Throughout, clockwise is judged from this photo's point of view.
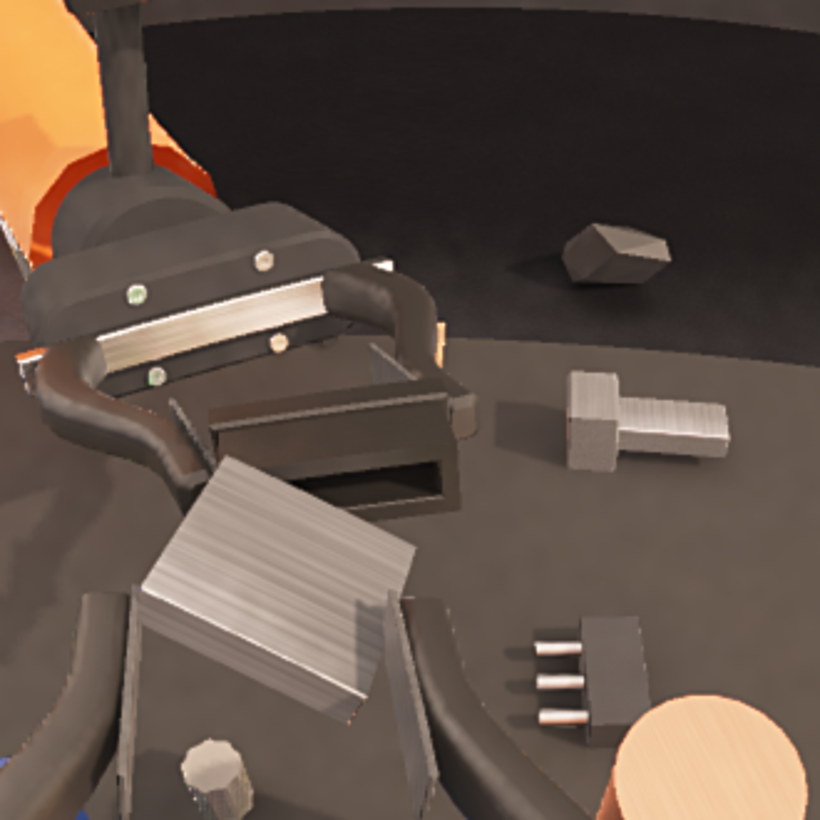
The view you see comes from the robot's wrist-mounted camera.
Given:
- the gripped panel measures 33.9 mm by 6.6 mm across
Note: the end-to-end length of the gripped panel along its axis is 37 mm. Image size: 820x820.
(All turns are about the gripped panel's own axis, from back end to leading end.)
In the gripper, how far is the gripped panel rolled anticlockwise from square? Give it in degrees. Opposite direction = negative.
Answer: -16
